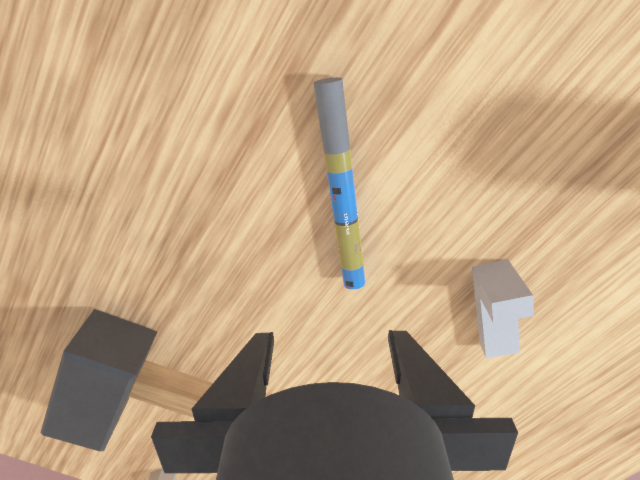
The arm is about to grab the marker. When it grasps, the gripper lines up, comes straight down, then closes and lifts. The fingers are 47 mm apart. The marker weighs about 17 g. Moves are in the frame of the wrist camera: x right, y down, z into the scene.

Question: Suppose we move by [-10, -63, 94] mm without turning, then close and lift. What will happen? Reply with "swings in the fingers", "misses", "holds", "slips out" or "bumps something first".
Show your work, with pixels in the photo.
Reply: Open fingertips: [273, 203] and [347, 201]
Their height above the table: 11 mm
Way in: a finger hits the marker at [348, 207].
Answer: bumps something first

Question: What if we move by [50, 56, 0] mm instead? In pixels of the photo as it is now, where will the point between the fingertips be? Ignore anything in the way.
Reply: [452, 471]

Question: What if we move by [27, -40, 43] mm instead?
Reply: [381, 237]
